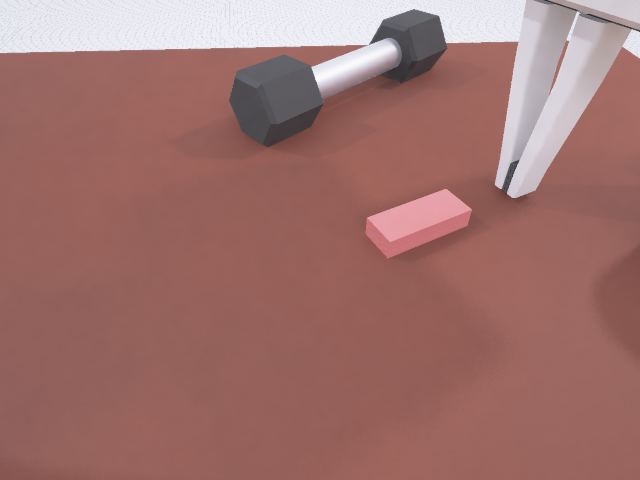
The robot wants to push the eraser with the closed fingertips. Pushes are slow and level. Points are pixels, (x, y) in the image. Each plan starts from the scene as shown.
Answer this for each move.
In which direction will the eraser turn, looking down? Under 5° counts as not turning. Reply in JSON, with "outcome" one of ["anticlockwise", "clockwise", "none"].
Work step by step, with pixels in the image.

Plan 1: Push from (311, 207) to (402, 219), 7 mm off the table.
Center of mass: (418, 221)
Looking along the push, its line passes 1 mm right of the center of mass.
The fingertip meets that side 49° from head-on, so it slides along it, and the force ends up right of the center of mass.
That turns it counterclockwise.
Answer: {"outcome": "anticlockwise"}

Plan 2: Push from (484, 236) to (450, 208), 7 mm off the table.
Center of mass: (418, 221)
Looking along the push, its line passes 22 mm right of the center of mass.
Pushing on the right turns it counterclockwise.
Answer: {"outcome": "anticlockwise"}

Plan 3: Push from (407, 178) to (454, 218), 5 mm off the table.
Center of mass: (418, 221)
Looking along the push, its line passes 20 mm left of the center of mass.
Pushing on the left turns it clockwise.
Answer: {"outcome": "clockwise"}

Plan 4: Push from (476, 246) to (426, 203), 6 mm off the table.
Center of mass: (418, 221)
Looking along the push, its line passes 14 mm right of the center of mass.
Pushing on the right turns it counterclockwise.
Answer: {"outcome": "anticlockwise"}

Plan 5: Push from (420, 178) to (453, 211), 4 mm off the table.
Center of mass: (418, 221)
Looking along the push, its line passes 24 mm left of the center of mass.
Pushing on the left turns it clockwise.
Answer: {"outcome": "clockwise"}

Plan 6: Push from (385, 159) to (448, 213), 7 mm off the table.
Center of mass: (418, 221)
Looking along the push, its line passes 18 mm left of the center of mass.
Pushing on the left turns it clockwise.
Answer: {"outcome": "clockwise"}
